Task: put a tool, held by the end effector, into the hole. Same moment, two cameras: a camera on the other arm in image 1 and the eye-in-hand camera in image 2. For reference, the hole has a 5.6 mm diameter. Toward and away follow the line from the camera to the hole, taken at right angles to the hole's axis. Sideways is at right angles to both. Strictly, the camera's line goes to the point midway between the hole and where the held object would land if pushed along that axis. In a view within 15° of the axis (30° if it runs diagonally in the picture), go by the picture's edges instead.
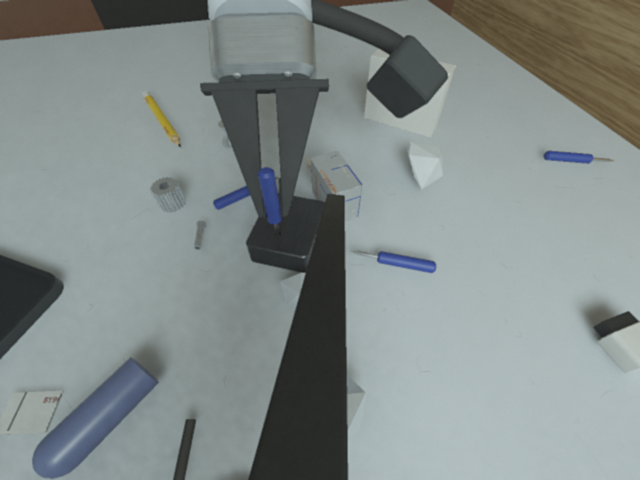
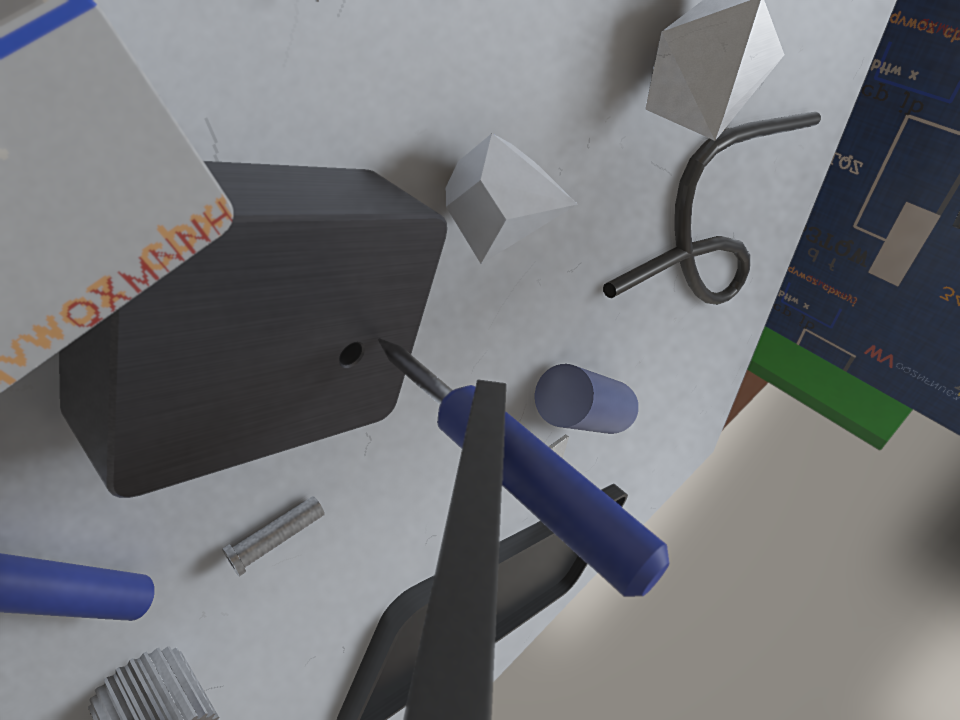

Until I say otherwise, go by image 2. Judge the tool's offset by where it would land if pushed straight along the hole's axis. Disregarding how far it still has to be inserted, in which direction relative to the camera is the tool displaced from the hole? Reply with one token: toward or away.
away

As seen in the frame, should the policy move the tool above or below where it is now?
Below

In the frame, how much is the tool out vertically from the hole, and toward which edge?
6 mm, toward the top edge
